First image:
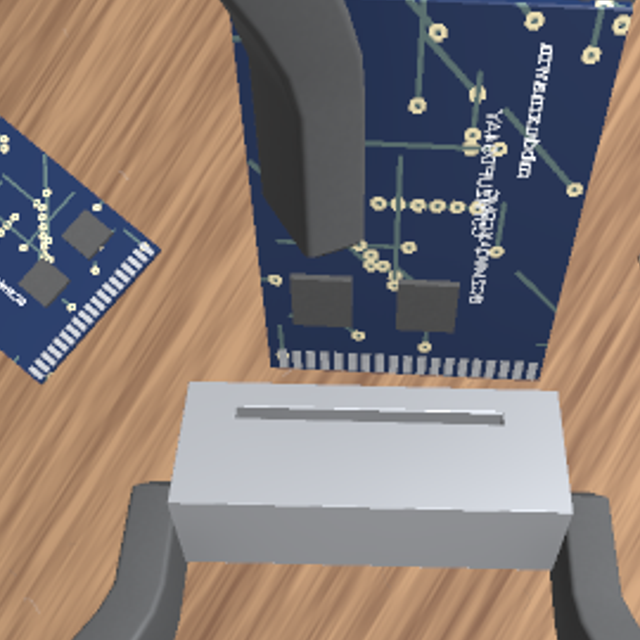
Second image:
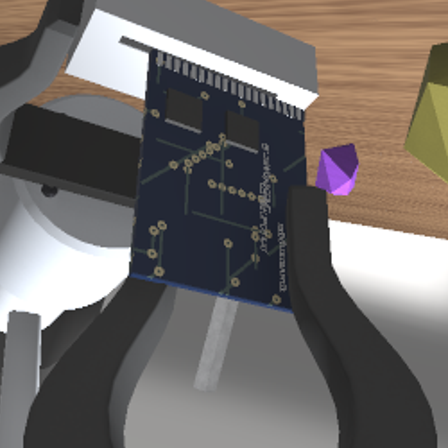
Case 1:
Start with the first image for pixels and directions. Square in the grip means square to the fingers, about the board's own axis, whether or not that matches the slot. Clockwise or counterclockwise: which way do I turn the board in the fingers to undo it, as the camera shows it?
counterclockwise

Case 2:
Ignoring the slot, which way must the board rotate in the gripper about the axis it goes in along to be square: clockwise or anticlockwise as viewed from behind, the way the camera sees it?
anticlockwise

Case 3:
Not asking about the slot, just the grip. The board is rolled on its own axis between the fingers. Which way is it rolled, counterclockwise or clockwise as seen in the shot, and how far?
Clockwise, 30°

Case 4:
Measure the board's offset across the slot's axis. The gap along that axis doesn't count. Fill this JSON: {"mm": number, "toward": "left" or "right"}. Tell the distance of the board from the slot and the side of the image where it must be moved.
{"mm": 5, "toward": "left"}

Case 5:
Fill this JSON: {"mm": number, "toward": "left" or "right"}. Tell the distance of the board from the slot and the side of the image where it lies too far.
{"mm": 5, "toward": "right"}

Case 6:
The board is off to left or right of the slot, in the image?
Right

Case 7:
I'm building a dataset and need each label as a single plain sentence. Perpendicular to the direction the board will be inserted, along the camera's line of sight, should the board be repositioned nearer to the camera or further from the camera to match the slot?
It should be repositioned nearer to the camera.

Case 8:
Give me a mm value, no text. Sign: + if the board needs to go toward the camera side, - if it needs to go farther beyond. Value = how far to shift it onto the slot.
5

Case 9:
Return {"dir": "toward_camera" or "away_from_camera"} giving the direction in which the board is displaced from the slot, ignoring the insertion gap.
{"dir": "away_from_camera"}

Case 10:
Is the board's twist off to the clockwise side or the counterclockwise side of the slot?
clockwise

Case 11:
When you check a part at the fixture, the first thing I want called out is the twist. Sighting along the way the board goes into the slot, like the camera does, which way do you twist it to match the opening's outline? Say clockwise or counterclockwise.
counterclockwise
